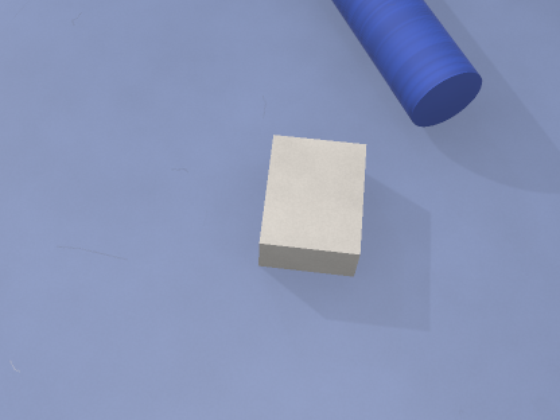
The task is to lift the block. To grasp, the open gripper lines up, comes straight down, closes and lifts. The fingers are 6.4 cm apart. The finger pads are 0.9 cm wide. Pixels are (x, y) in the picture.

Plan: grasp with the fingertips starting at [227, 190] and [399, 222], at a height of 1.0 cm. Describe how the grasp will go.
It's held firmly, and lifts cleanly.
